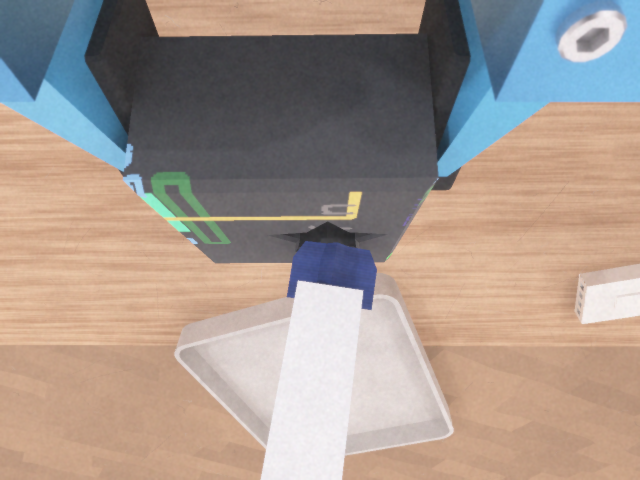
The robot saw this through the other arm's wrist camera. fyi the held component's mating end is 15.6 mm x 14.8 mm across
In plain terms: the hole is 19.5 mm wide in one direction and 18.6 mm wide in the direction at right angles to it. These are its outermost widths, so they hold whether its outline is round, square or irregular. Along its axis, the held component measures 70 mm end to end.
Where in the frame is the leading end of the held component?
(337, 247)
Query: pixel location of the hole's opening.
(327, 240)
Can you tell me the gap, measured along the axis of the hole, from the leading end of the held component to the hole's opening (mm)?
1.4 mm
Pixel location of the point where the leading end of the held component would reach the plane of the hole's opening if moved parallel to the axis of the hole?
(337, 240)
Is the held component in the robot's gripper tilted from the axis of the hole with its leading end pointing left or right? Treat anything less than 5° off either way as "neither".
Right
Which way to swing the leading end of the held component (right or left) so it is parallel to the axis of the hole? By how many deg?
Left, 9.1°
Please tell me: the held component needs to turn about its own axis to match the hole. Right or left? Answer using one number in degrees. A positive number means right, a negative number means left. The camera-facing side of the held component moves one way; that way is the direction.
+1.4
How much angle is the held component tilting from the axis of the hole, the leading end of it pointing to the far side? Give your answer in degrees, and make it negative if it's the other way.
-7.0
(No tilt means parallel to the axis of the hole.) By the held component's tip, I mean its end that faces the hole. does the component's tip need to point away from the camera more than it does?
yes
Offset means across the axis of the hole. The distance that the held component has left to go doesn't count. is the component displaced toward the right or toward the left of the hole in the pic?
toward the right
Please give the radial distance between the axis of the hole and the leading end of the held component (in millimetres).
1.9 mm
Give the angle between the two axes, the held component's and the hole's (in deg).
11.5°
